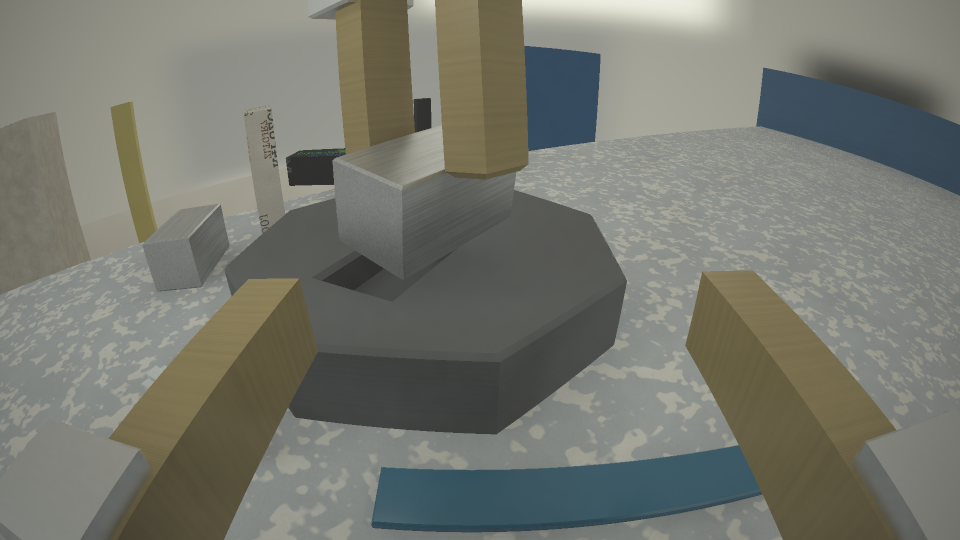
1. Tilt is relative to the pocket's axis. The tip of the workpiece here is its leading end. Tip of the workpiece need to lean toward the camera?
Yes
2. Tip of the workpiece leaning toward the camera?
No
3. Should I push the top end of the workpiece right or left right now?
Left
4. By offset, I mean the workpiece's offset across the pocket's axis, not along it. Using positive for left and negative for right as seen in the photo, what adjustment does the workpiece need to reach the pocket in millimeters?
+11 mm
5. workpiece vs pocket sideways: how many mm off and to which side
11 mm, right
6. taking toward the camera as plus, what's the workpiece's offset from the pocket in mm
+13 mm
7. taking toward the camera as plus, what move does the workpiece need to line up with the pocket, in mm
-13 mm
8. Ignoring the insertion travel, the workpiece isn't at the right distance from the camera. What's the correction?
Move it farther from the camera.
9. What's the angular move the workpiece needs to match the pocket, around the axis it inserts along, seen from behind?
12.7 degrees counterclockwise
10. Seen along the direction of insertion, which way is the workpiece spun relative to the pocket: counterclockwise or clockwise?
It's spun clockwise.
